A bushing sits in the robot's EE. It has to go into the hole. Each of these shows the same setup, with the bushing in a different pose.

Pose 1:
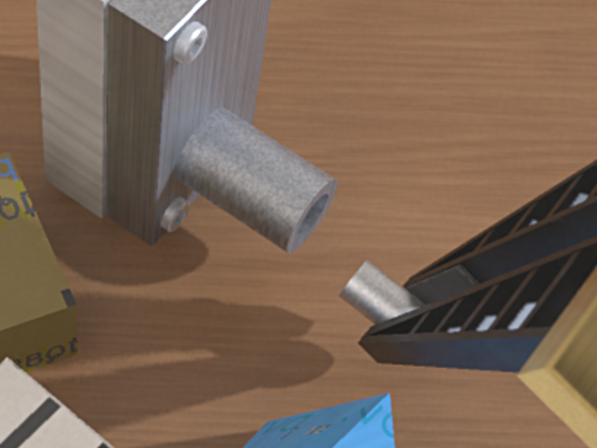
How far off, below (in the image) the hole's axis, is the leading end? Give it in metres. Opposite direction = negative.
+0.005
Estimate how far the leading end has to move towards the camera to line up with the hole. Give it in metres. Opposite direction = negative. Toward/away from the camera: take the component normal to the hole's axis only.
-0.001
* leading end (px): (353, 277)
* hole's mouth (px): (312, 216)

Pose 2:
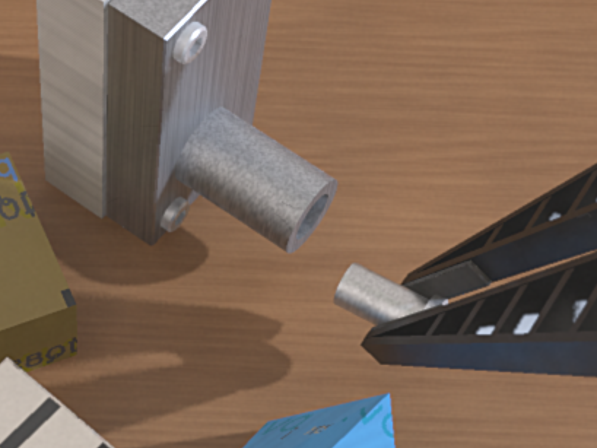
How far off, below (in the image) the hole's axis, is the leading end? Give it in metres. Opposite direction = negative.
+0.006
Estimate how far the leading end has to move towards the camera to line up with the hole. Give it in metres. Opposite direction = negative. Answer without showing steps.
-0.003
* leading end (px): (345, 283)
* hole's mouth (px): (312, 216)

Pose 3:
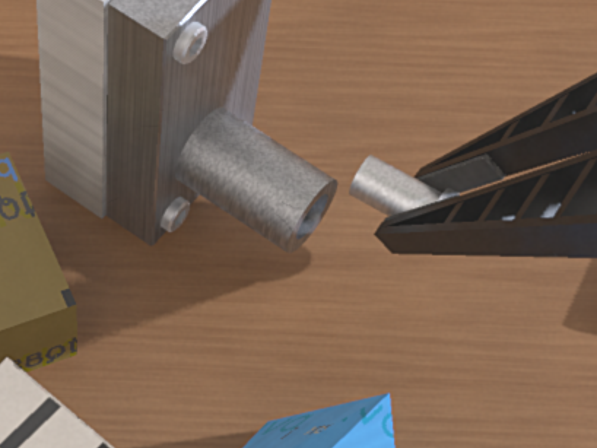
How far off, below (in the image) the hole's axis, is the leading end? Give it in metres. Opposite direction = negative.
-0.011
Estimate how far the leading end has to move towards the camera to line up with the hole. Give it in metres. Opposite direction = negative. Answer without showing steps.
+0.006
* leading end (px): (360, 174)
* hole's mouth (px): (312, 216)

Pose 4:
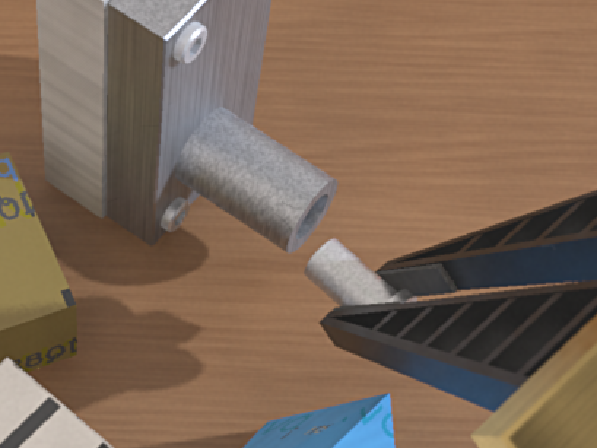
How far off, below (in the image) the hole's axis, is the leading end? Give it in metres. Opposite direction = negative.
+0.005
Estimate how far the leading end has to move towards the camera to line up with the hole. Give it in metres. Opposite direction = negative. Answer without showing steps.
-0.010
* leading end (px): (320, 257)
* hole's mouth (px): (312, 216)

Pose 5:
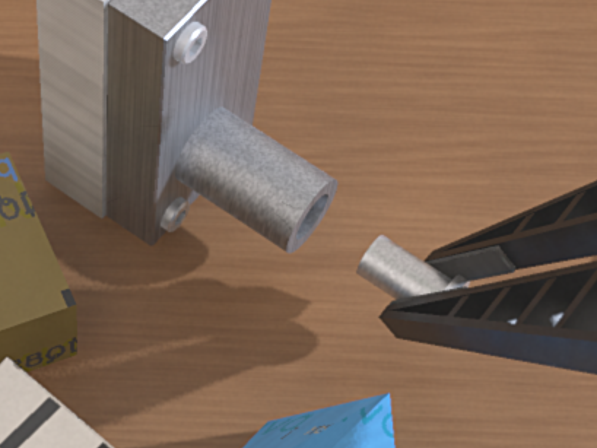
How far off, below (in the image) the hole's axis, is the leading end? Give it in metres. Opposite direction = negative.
0.000
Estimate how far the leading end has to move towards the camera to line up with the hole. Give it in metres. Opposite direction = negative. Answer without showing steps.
0.000
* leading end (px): (369, 254)
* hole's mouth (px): (312, 216)

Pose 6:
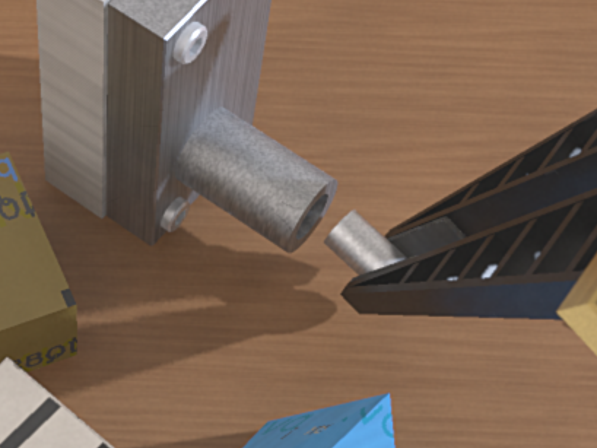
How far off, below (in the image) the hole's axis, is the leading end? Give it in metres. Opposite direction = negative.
-0.001
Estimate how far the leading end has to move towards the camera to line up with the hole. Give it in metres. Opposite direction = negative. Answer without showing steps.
+0.005
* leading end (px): (338, 226)
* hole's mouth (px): (312, 216)

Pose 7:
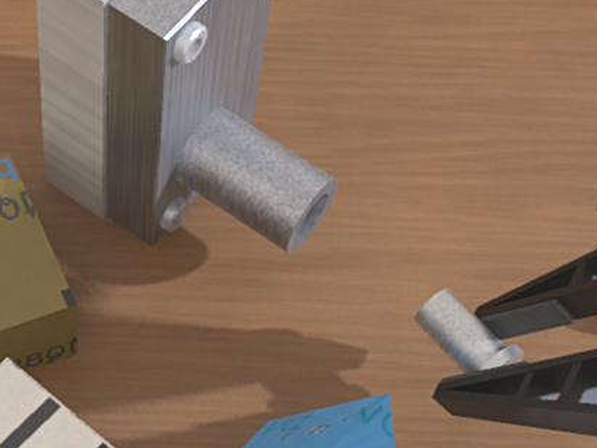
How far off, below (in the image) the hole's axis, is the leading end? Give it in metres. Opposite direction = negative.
+0.001
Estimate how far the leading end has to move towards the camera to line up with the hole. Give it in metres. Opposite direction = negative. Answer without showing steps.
+0.001
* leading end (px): (431, 305)
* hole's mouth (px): (312, 216)

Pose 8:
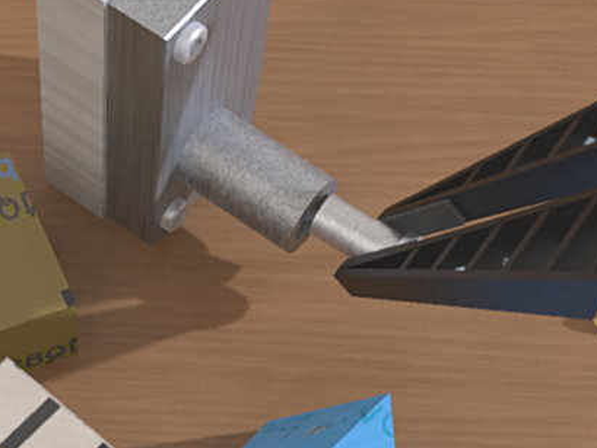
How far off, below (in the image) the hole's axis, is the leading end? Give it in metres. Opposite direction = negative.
-0.001
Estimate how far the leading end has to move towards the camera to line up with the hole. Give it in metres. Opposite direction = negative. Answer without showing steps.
-0.002
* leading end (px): (322, 214)
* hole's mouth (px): (312, 216)
